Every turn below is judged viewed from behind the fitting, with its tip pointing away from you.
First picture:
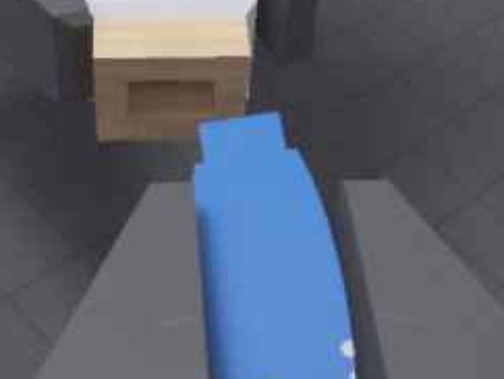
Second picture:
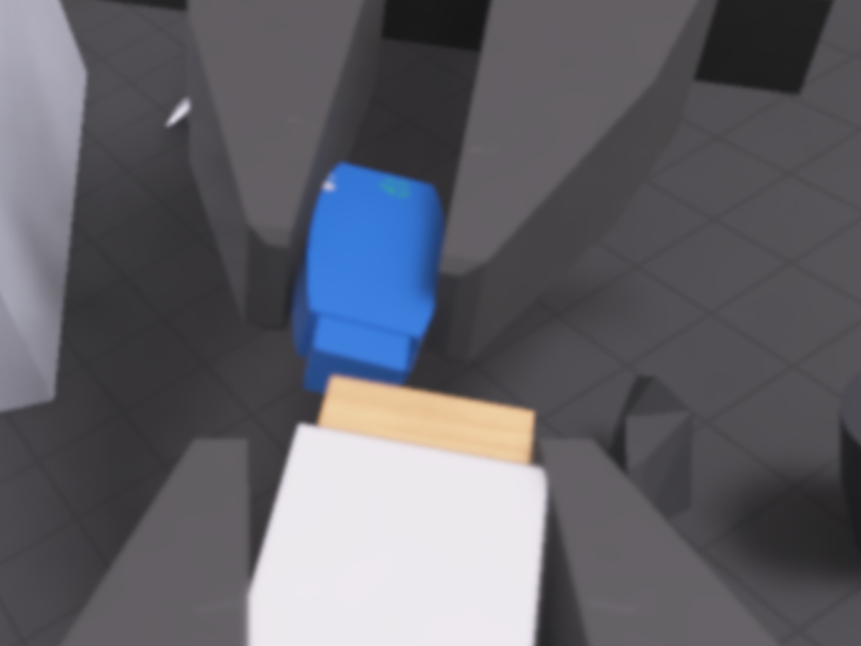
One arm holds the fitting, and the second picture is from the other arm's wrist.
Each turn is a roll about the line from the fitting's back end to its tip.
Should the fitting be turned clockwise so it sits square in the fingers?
yes
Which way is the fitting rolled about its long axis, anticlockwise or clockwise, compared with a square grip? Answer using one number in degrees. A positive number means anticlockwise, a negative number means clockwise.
8.1
